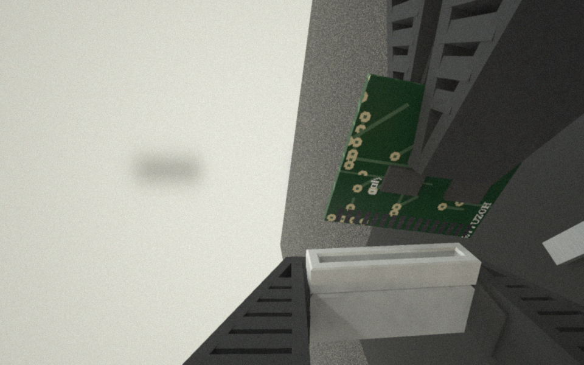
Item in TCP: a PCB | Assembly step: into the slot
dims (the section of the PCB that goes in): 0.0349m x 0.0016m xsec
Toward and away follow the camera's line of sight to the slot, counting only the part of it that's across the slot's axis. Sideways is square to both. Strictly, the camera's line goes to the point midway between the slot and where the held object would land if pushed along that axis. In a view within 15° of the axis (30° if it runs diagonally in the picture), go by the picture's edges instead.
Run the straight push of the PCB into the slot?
Not yet. Tilt the PCB's tail end 14.8° left and 8.1° farther from the camera, pivoting on its leading end. Move the PCB 0.9 mm left and 5.5 mm farther from the camera. Then guide it straight in.

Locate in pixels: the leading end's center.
[398, 227]

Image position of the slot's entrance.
[390, 254]

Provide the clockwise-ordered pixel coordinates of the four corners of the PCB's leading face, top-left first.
[323, 216], [465, 233], [469, 238], [324, 221]

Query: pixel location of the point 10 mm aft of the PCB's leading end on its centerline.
[416, 191]

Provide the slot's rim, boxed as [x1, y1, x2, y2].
[319, 248, 462, 261]

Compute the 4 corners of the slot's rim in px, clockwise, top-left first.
[319, 254], [455, 248], [462, 254], [321, 261]

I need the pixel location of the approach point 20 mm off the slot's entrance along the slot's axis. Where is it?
[400, 180]

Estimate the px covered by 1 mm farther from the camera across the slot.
2.1

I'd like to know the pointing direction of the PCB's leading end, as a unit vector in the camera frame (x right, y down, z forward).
[-0.19, 0.83, 0.52]

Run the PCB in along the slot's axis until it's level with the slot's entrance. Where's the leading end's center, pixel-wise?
[393, 267]

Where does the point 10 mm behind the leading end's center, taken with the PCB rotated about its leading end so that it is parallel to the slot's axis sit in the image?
[403, 186]
